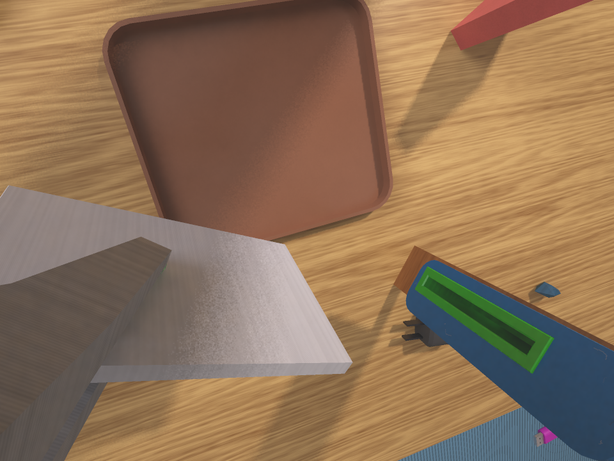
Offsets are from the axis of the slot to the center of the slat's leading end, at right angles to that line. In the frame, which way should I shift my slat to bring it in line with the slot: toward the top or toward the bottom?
top
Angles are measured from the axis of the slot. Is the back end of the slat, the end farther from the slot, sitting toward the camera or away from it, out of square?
Toward the camera
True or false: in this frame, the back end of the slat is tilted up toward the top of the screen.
False
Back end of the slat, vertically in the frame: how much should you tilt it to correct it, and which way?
10.4°, up
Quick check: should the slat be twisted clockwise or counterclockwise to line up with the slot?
counterclockwise
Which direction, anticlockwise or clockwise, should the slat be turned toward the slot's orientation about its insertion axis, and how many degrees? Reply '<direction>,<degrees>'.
anticlockwise,14.2
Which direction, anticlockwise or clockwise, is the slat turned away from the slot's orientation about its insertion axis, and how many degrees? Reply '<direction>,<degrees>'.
clockwise,14.2
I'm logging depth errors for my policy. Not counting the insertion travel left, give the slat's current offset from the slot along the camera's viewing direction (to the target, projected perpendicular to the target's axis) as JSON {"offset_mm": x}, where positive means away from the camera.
{"offset_mm": 2.4}
